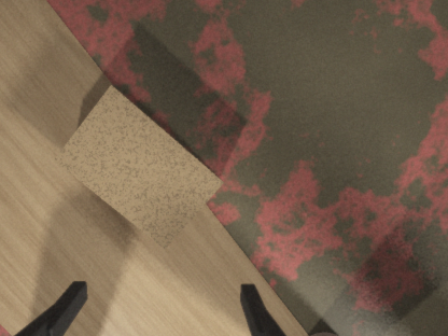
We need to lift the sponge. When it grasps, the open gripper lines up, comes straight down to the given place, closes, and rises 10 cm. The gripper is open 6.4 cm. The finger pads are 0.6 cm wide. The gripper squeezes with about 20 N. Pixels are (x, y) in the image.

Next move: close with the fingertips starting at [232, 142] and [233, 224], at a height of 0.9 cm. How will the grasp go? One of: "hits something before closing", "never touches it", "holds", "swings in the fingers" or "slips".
never touches it
